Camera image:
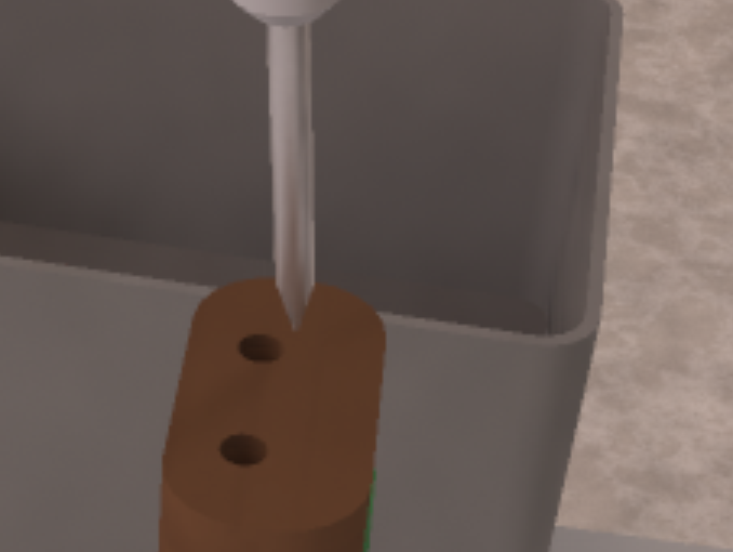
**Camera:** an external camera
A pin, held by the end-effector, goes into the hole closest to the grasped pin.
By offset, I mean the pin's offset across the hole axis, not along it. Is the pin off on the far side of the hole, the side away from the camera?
Yes

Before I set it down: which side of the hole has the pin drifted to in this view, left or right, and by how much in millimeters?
Right, 3.3 millimeters

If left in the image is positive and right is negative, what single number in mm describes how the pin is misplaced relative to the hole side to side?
-3.3 mm

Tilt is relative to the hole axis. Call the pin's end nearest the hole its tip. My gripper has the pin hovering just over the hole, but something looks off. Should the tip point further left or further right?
Further left.

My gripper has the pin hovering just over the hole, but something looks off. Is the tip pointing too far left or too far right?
Too far right.

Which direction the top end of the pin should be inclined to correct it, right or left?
It should be inclined to the right.
